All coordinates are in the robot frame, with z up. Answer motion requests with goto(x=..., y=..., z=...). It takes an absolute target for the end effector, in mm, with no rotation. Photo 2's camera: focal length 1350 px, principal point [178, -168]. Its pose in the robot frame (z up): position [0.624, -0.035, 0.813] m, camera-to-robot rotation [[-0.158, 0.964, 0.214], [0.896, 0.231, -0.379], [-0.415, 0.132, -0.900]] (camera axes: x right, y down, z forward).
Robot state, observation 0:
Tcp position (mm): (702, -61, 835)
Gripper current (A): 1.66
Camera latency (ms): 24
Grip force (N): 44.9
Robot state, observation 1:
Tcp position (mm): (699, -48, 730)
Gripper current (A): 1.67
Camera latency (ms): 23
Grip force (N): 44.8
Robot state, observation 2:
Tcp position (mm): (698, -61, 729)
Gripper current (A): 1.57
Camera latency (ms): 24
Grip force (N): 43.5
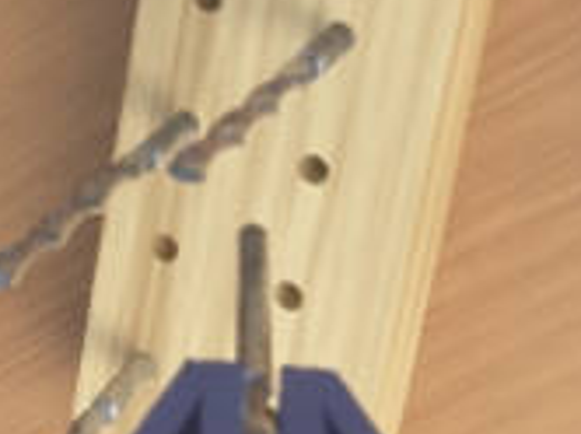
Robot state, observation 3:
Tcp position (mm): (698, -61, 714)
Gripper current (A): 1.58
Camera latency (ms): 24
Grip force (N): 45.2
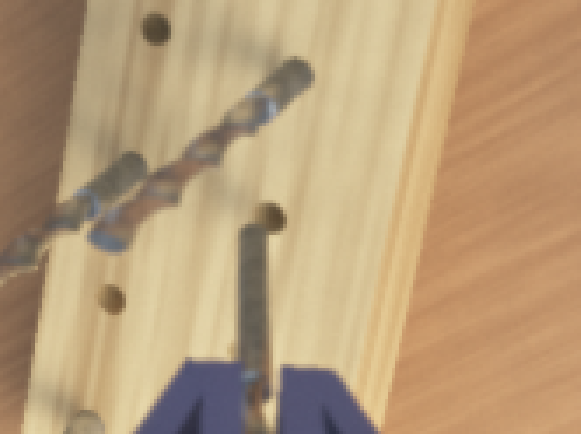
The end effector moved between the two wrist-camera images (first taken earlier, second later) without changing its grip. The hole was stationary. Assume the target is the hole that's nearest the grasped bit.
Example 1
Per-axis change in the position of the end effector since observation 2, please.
(0, 0, -15)
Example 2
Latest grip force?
45.2 N
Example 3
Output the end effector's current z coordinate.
714 mm
